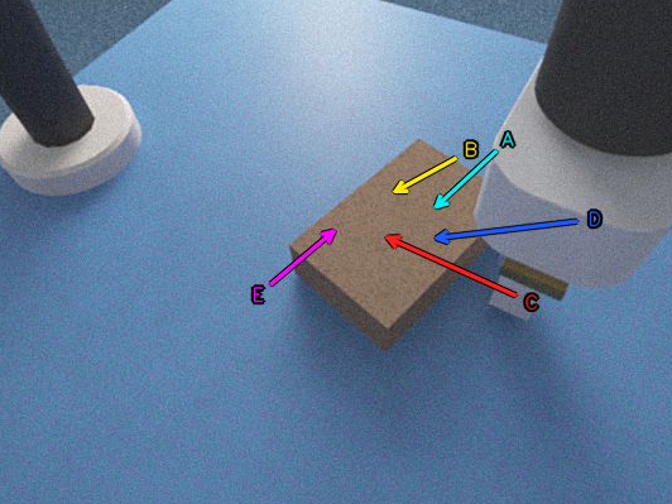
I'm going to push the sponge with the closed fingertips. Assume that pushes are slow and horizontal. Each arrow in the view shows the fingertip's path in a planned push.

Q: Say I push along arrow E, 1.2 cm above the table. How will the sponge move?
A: It slides, and turns clockwise by about 20° (seen from above).
